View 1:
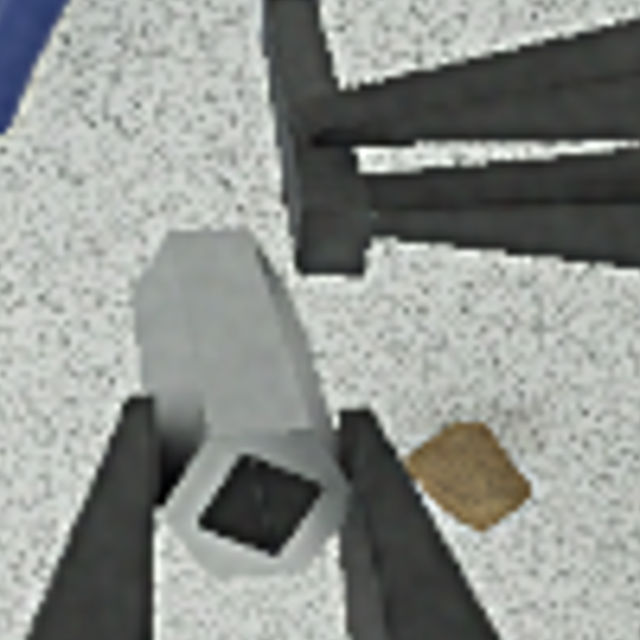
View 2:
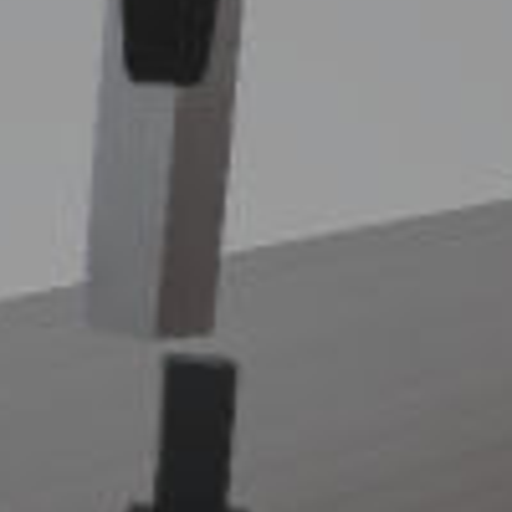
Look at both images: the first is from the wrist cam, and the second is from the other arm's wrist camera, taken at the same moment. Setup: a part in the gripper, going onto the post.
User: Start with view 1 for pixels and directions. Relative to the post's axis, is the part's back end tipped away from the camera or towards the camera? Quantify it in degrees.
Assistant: 0°
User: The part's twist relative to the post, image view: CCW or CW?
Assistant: CW
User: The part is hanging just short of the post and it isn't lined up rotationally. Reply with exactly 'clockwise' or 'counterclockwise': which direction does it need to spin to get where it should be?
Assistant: counterclockwise
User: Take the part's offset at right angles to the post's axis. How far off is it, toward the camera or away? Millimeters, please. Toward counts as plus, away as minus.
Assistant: -2 mm
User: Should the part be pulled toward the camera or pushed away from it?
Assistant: pulled
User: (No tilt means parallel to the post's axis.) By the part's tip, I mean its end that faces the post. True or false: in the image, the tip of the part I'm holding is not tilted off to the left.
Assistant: False
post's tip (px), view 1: [333, 243]
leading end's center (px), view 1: [209, 290]
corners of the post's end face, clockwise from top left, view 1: [301, 207], [374, 212], [365, 278], [293, 273]
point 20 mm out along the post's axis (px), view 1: [355, 361]
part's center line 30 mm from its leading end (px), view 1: [254, 483]
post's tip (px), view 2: [199, 359]
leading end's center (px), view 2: [145, 326]
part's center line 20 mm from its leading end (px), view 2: [163, 118]
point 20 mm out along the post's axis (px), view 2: [213, 132]
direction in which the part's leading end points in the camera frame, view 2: [-0.07, 0.96, 0.26]
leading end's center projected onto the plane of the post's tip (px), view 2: [144, 342]
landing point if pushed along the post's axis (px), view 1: [208, 282]
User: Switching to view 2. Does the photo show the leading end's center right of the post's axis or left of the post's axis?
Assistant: left
